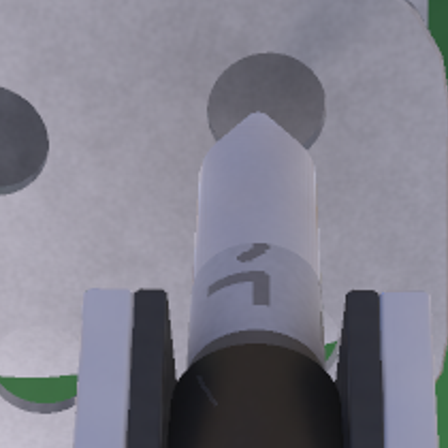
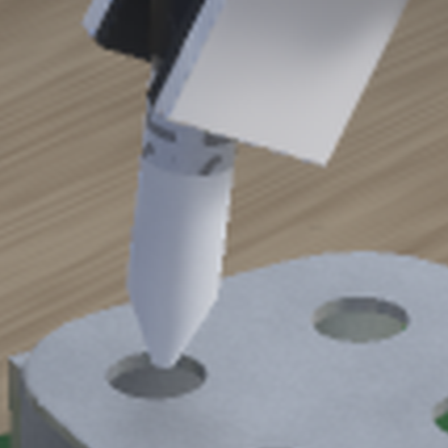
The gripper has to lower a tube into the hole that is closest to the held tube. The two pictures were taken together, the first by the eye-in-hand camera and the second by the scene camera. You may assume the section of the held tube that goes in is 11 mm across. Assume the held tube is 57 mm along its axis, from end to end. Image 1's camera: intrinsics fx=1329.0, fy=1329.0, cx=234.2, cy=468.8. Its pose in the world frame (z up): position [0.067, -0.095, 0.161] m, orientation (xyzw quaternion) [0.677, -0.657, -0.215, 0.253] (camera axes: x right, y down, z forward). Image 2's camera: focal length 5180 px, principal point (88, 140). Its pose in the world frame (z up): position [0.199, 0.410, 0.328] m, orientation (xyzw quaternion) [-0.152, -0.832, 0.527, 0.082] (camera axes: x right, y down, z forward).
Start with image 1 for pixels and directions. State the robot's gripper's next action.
Tilt the tube's tail end 4° to the right and 6° nearer to the camera, pivoting on its leading end. Shift the tube 1.1 mm to the right. Then push it straight in.
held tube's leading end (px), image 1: (258, 124)
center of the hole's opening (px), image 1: (267, 111)
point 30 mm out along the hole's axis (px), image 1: (288, 260)
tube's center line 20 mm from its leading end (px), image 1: (257, 242)
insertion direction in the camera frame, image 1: [-0.04, -0.62, 0.78]
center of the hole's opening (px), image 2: (156, 375)
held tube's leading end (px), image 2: (163, 362)
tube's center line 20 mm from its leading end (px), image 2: (181, 214)
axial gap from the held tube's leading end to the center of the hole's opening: 2.1 mm
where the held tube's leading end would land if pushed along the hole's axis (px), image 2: (163, 378)
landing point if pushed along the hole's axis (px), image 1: (256, 115)
